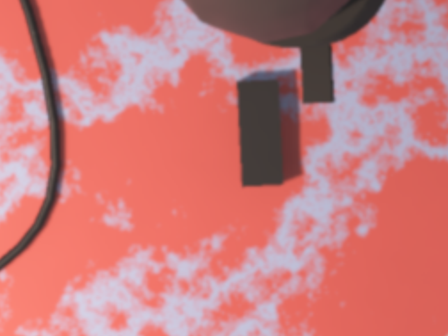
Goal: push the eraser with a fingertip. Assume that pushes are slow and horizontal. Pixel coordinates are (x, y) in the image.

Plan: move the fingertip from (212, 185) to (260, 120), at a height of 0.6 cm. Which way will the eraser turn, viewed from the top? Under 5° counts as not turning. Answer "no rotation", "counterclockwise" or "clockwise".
no rotation
